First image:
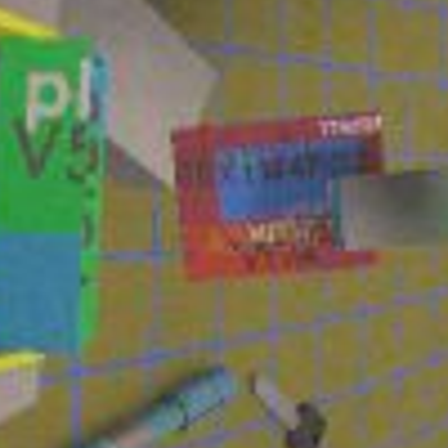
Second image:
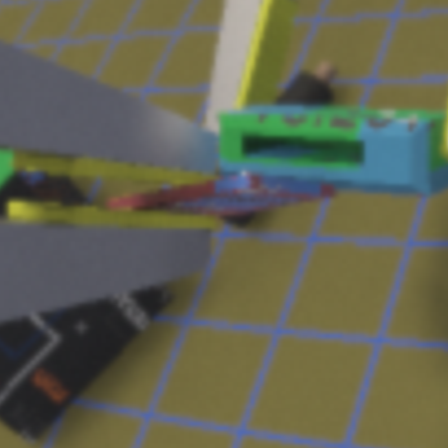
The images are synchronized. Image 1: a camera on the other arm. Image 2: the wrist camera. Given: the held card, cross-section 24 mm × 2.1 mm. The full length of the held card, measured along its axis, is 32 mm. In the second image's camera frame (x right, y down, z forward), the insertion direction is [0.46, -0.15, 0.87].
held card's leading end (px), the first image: (178, 206)
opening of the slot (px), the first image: (98, 213)
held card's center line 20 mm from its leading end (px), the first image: (307, 195)
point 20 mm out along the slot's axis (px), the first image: (232, 220)
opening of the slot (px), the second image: (301, 148)
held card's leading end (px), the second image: (271, 202)
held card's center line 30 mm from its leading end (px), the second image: (183, 194)
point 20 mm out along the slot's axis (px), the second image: (237, 166)
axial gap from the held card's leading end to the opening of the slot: 12.8 mm
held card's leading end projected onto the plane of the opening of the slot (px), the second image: (309, 188)
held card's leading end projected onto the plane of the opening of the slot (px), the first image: (96, 202)
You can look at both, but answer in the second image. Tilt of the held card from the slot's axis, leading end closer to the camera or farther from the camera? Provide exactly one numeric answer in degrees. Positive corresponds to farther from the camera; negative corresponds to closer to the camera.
12
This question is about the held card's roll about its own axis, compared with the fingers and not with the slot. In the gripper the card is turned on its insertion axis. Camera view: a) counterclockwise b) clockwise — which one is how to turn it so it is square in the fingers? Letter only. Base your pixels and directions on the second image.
b
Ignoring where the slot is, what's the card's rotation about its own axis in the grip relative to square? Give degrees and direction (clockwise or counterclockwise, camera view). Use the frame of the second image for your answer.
13° counterclockwise
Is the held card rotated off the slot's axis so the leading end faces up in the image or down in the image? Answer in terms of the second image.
down
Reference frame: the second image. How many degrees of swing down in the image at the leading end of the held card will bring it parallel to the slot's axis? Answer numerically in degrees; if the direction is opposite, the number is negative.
-10
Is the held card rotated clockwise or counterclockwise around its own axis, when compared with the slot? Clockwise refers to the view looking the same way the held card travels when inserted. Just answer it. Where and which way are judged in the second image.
counterclockwise
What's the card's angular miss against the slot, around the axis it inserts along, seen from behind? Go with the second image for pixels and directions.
13 degrees counterclockwise
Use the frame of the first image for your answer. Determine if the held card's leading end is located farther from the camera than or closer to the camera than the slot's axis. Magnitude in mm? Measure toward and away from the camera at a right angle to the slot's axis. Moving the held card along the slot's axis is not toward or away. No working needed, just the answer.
farther, 7.2 mm
